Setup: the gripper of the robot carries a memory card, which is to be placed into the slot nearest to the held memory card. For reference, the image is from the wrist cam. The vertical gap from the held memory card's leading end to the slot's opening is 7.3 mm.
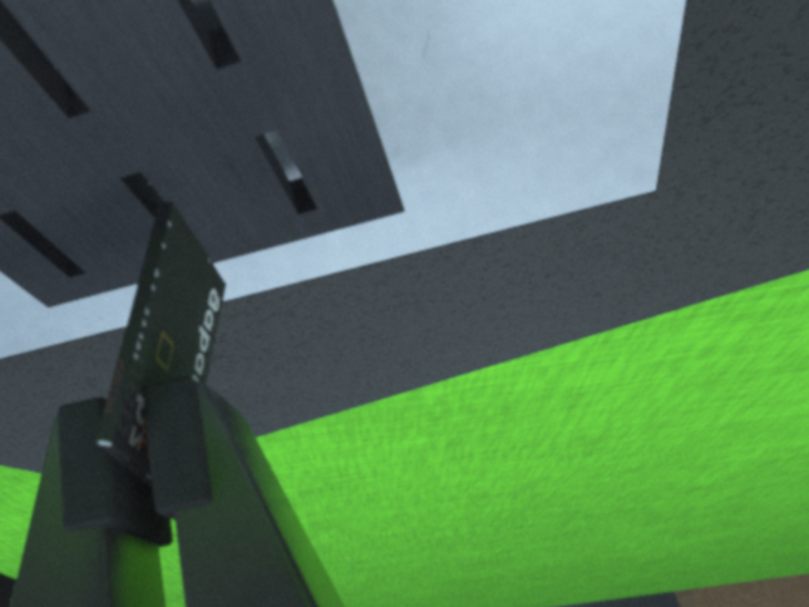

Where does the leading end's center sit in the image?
[195, 244]
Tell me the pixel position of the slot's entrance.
[161, 212]
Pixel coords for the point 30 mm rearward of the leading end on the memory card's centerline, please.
[145, 459]
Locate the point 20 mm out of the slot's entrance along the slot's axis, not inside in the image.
[179, 340]
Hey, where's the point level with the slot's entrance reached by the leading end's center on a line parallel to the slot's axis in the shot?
[187, 200]
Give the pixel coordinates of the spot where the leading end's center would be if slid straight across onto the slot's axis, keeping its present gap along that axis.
[167, 256]
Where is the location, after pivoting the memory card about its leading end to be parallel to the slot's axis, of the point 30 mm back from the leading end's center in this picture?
[231, 464]
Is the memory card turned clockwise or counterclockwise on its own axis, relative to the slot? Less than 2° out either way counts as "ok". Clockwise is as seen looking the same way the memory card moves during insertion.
ok
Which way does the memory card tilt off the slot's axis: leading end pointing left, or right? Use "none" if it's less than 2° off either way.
Right
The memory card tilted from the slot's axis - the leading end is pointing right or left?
Right
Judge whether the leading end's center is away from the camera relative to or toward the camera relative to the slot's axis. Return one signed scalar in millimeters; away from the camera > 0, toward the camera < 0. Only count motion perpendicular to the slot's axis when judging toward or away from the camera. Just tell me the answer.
-2.5
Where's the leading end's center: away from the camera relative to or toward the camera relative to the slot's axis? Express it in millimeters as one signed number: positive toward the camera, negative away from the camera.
2.5
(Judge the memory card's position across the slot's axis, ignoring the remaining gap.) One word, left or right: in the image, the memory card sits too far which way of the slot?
right
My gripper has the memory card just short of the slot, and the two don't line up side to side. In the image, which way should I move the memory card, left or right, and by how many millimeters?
Left, 4.2 mm
